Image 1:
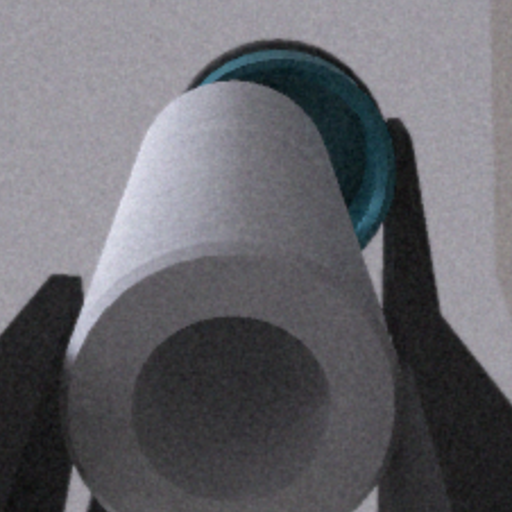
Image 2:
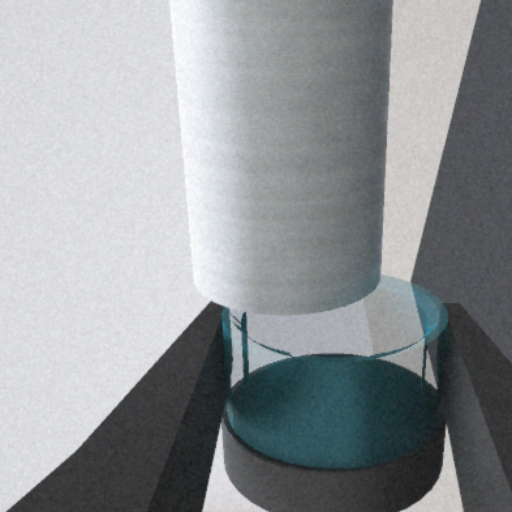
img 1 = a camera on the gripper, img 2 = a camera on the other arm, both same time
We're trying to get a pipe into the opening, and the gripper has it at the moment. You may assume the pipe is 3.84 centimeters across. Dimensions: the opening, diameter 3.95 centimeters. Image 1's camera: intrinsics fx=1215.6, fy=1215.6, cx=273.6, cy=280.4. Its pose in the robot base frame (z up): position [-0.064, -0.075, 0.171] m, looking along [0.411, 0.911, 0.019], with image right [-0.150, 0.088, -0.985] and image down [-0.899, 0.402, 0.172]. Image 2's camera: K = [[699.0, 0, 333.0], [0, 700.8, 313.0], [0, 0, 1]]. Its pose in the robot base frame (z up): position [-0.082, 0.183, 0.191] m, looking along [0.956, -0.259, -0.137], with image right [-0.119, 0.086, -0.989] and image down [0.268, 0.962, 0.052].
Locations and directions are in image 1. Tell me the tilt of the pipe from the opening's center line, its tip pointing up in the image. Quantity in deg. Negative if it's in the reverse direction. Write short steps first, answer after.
Tip at (233, 177)
50 mm back along its center line: (233, 247)
If it were straight, that would be at (232, 232)
The difference has a component of 15.1 px down in the image
At about 6.09 px/mm, that's 15.1 / 6.09 = 2.5 mm
Its back end leans asin(2.5 / 50) = 3° that way, so its tip points up in the image
Final answer: 3
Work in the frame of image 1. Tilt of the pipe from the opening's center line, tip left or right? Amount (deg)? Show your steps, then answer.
Tip at (233, 177)
50 mm back along its center line: (233, 247)
If it were straight, that would be at (232, 232)
The difference has a component of 0.6 px right
At about 6.25 px/mm, that's 0.6 / 6.25 = 0.1 mm
Its back end leans asin(0.1 / 50) = 0° that way
Final answer: 0°
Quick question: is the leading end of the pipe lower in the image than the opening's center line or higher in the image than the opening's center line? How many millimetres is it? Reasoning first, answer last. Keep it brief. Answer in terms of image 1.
Tip at (233, 177), opening at (281, 174)
Gap along the axis ≈ 7.6 mm
Pushed straight in, it lands at (233, 170)
Its miss has a component of 4.0 px up in the image
Scale that way ≈ 4.81 px/mm
Offset = 4.0 / 4.81 = 0.8 mm
Final answer: 0.8 mm higher
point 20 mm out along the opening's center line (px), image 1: (285, 192)
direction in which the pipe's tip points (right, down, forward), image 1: [-0.03, -0.31, 0.95]
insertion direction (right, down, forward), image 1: [-0.03, -0.26, 0.97]
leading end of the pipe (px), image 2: (287, 273)
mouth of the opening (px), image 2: (335, 309)
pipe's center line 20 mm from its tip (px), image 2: (286, 178)
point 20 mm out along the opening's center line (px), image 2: (336, 216)
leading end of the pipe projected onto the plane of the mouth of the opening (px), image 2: (288, 306)
